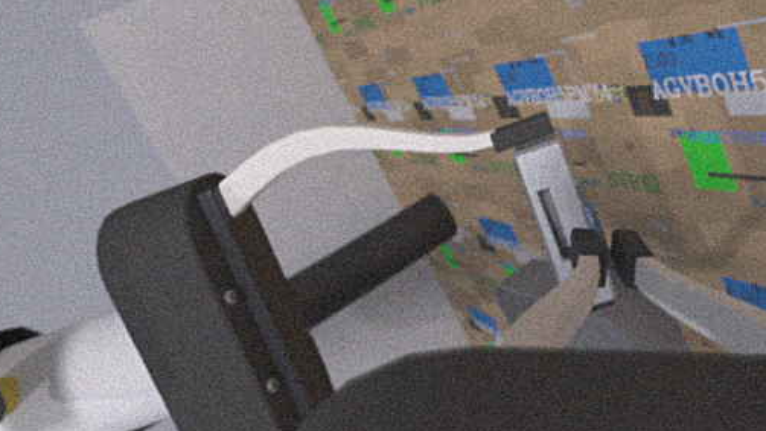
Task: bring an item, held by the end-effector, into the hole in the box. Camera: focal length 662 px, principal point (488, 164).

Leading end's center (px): (588, 220)
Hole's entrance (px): (555, 225)
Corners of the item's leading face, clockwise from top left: (574, 187), (580, 185), (602, 252), (596, 254)
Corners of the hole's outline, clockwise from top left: (538, 192), (547, 189), (572, 258), (563, 260)
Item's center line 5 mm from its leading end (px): (590, 224)
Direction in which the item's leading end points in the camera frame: [0.00, -0.18, 0.98]
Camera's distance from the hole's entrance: 21.9 cm
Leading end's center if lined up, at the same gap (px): (555, 226)
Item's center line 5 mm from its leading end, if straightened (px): (589, 225)
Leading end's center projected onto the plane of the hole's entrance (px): (588, 219)
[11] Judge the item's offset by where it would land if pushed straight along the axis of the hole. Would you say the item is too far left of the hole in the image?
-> No
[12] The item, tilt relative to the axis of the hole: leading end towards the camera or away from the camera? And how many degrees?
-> 1 degree away
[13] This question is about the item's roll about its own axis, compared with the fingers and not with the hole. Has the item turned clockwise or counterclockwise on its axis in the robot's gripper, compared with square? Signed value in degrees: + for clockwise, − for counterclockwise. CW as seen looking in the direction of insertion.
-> -21
